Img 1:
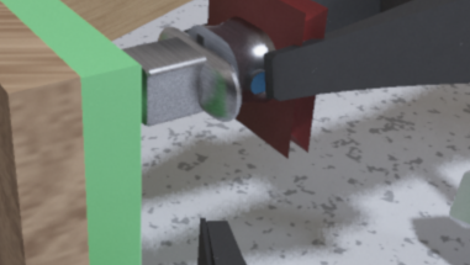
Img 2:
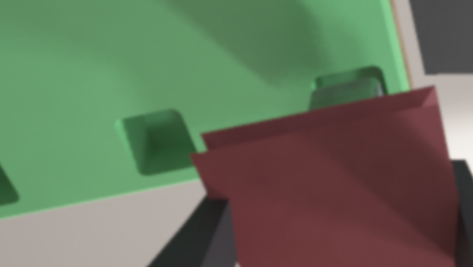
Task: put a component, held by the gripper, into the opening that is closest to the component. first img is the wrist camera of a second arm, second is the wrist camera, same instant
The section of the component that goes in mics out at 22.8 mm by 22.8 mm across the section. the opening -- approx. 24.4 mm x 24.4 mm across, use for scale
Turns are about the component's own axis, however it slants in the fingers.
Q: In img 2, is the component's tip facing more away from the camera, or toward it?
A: Away
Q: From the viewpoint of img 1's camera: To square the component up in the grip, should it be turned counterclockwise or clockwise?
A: Counterclockwise
